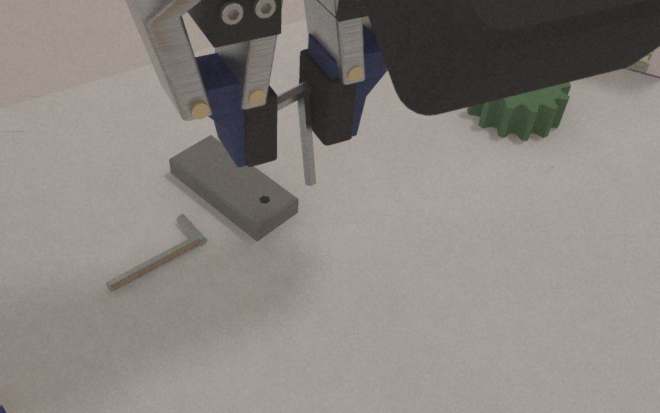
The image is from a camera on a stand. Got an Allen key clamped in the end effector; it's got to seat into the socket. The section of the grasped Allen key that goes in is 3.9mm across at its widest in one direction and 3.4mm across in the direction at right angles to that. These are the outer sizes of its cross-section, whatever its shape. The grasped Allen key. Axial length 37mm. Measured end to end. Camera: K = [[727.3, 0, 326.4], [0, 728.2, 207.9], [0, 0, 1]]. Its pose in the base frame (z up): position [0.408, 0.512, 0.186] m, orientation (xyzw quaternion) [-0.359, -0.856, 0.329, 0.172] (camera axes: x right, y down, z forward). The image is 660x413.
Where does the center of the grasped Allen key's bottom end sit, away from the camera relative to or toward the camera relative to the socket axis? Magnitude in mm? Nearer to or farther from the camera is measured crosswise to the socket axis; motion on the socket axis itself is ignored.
18.1 mm toward

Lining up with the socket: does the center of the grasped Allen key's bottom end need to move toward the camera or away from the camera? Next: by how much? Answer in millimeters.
18.1 mm away

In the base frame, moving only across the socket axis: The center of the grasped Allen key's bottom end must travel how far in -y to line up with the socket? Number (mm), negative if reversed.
23.4

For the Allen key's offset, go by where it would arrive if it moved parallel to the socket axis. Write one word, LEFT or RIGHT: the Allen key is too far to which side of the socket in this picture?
RIGHT

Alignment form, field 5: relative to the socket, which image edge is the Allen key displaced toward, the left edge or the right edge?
Right edge

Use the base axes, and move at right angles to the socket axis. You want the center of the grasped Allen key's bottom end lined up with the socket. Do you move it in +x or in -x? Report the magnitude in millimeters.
2.5 mm -x

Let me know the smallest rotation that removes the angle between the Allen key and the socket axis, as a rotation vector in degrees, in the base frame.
[-6, -2, 0]

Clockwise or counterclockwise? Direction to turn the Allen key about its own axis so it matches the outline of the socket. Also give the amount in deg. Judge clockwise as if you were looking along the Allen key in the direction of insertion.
Unclear from this view: somewhere between 17° clockwise and 14° counterclockwise. I'd look again from closer, or from another side.

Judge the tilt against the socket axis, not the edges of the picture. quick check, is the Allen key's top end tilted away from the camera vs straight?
yes

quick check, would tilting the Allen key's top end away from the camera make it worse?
yes

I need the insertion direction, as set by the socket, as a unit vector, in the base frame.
[0.00, 0.00, -1.00]

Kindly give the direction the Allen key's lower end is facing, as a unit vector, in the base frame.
[-0.04, 0.11, -0.99]

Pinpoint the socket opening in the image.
[264, 199]

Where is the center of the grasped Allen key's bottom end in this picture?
[310, 182]

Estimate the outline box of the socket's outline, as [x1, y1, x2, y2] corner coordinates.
[259, 195, 270, 203]

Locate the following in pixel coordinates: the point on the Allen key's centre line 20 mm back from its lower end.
[306, 131]

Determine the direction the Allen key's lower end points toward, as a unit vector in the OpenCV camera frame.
[0.05, 0.72, 0.69]

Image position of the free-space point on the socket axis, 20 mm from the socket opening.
[264, 158]

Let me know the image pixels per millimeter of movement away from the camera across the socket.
2.0

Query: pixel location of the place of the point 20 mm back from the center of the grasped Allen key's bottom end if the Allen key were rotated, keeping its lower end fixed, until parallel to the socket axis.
[313, 133]

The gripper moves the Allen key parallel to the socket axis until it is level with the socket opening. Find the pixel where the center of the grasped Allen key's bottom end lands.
[307, 239]
